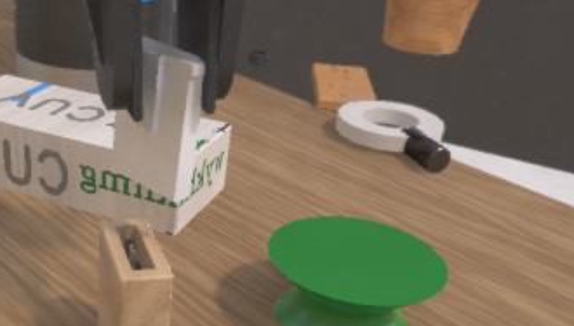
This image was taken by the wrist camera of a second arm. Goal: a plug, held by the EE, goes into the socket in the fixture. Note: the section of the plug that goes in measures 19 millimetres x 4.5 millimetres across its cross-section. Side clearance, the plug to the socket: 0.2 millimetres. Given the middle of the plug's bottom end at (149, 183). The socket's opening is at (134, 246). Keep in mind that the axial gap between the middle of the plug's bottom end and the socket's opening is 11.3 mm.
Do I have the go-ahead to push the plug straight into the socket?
No. Tilt the plug's top 3° left, pivoting on its lower end. Turn it 31° clockwise, as seen from its top. Shift the plug 2.5 mm left and 6.7 mm closer to the camera. Then slide it straight in.
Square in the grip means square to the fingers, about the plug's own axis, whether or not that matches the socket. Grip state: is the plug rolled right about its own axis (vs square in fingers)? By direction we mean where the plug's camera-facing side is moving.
Yes
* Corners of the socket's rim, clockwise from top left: (114, 225), (136, 224), (156, 268), (132, 270)
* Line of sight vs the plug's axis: 66°
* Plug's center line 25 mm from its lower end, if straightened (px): (156, 60)
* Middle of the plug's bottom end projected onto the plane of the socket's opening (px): (146, 232)
